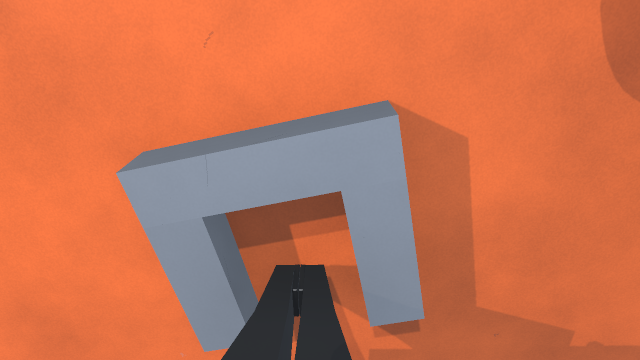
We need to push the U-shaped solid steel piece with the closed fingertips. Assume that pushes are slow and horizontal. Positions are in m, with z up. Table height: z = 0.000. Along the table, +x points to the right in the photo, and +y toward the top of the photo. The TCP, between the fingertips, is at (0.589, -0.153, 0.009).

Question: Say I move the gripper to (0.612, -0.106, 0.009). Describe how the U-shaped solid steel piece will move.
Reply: It slides, and turns counterclockwise by about 25° (seen from above).
